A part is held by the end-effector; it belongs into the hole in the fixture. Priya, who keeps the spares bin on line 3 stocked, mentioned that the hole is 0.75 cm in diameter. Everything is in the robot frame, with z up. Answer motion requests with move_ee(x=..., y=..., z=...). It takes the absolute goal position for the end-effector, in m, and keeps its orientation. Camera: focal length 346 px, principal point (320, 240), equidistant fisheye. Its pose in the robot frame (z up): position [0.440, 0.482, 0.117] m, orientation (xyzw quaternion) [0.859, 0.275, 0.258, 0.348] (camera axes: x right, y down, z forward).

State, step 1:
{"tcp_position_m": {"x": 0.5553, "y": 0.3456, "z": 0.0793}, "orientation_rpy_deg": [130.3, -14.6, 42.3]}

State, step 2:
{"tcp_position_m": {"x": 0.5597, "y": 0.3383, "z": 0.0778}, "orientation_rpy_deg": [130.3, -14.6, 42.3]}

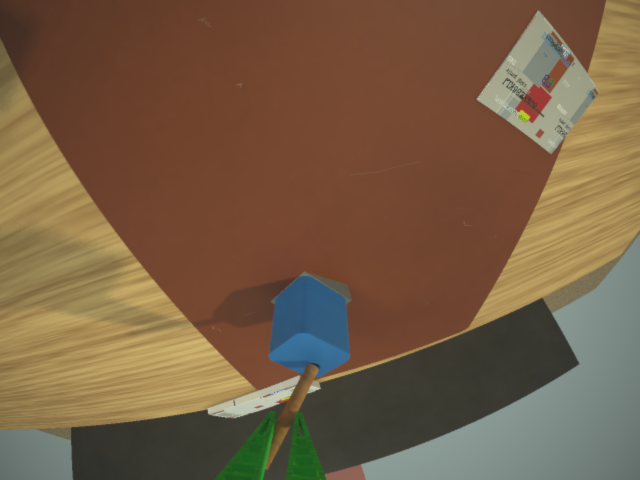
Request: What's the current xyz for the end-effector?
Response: {"x": 0.5597, "y": 0.3383, "z": 0.0778}
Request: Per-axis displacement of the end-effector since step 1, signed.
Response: {"x": 0.0044, "y": -0.0073, "z": -0.0015}
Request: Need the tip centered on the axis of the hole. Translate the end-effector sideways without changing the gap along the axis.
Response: move_ee(x=0.5621, y=0.3352, z=0.0787)
